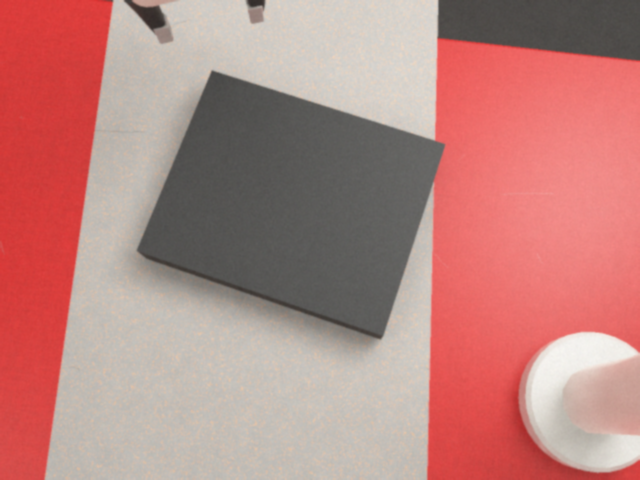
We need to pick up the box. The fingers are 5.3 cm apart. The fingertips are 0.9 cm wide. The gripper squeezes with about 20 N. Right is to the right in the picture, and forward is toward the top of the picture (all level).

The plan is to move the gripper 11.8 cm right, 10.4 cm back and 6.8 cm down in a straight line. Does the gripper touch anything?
Yes
